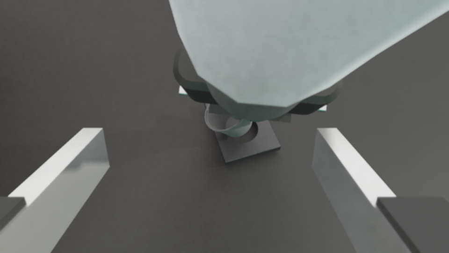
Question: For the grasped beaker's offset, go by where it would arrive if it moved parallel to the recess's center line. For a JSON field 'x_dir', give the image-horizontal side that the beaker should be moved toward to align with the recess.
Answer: right

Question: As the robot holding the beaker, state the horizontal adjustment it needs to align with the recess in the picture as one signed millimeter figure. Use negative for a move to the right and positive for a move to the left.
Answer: -3.6 mm

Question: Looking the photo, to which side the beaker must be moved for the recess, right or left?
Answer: Right

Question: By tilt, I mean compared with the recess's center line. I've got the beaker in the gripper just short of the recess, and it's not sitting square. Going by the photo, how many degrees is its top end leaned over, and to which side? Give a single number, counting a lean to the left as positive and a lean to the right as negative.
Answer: 28°

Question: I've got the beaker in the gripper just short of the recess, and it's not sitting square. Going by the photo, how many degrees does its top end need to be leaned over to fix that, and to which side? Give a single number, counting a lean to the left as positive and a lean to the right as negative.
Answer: -28°

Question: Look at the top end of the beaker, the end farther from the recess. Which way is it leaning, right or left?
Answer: Left
